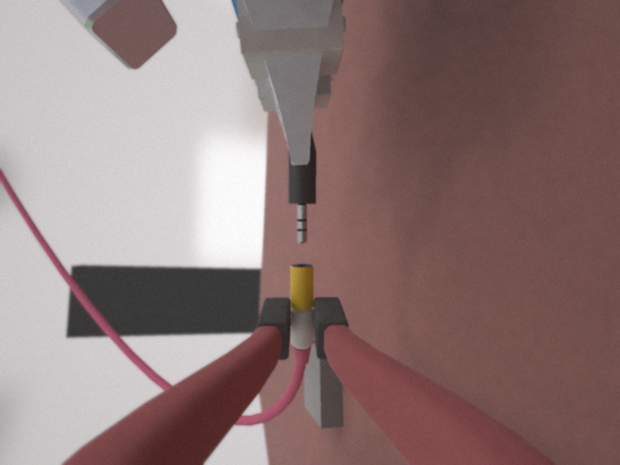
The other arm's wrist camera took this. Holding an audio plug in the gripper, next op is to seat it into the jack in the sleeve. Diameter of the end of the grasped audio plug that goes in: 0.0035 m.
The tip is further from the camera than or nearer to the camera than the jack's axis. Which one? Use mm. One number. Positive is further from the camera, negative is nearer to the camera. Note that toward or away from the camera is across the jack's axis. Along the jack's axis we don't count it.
-0.1
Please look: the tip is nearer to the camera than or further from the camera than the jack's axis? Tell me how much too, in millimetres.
0.1 mm nearer
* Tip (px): [302, 242]
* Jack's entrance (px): [302, 265]
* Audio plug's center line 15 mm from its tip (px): [302, 201]
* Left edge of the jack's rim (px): [296, 265]
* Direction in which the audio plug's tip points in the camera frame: [0.00, 1.00, 0.09]
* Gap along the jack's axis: 8.4 mm
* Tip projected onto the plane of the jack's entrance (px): [302, 265]
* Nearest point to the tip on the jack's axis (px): [301, 242]
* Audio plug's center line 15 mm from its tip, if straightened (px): [302, 201]
